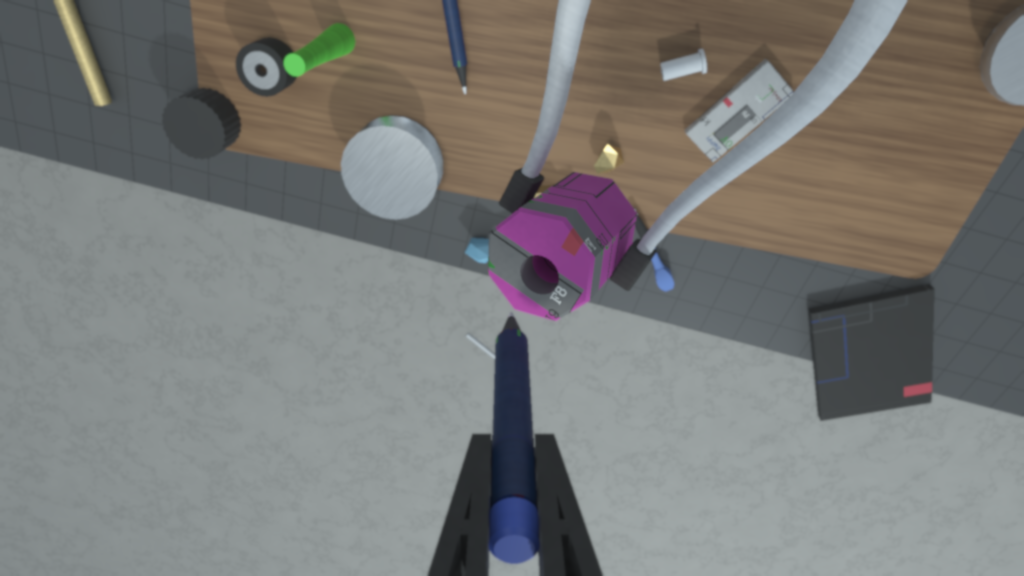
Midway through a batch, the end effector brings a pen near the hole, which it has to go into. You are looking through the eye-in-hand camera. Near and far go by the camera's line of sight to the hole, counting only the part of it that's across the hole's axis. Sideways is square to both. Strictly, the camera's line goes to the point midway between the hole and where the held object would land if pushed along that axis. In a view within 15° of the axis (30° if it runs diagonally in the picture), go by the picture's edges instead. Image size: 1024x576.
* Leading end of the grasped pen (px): (511, 313)
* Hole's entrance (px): (539, 275)
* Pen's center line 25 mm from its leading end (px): (511, 355)
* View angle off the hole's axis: 34°
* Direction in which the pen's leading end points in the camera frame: [0.00, -0.45, 0.89]
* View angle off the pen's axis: 28°
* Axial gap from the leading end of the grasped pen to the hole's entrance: 10.1 mm
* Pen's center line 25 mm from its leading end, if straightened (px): (472, 351)
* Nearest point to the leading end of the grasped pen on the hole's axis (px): (525, 287)
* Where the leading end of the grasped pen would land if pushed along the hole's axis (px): (524, 300)
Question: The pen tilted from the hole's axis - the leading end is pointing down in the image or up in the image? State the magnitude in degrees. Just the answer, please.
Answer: 20° up
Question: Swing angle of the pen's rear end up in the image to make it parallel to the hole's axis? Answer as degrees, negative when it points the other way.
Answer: 20
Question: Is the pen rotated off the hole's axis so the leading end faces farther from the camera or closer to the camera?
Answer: Farther
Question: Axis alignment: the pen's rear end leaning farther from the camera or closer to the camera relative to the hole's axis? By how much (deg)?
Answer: 18° closer
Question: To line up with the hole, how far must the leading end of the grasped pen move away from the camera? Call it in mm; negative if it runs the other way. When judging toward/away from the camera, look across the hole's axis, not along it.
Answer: -10.8
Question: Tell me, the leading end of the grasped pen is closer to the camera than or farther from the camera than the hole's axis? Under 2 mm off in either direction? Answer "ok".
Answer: Farther
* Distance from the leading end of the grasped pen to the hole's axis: 11.1 mm
